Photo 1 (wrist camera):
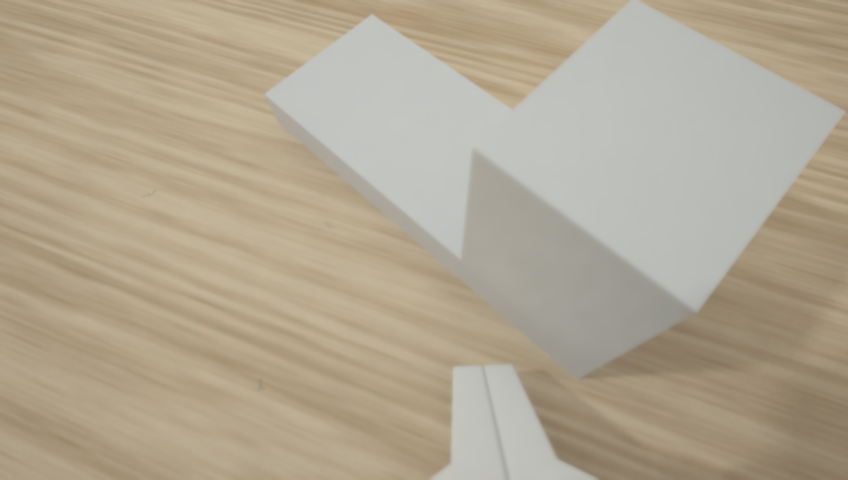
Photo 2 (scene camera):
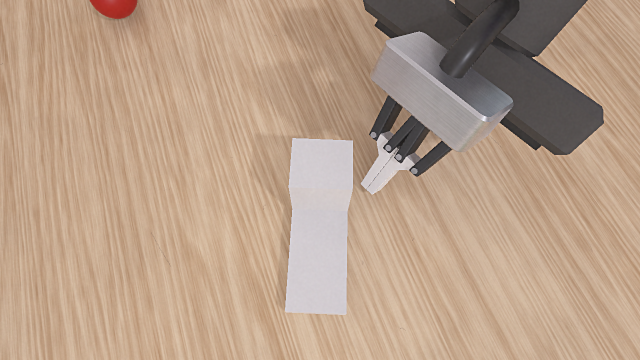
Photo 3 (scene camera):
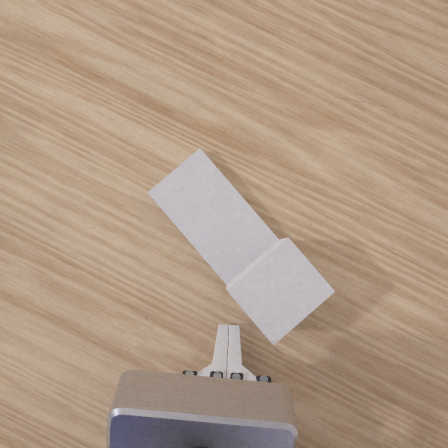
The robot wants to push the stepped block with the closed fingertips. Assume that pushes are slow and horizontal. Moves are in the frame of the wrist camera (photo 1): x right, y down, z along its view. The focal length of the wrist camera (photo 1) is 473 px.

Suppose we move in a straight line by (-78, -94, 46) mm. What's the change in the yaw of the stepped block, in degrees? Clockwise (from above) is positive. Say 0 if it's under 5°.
0

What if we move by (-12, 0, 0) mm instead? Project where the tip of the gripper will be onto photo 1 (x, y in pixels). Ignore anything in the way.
(430, 398)

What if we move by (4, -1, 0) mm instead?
(503, 395)
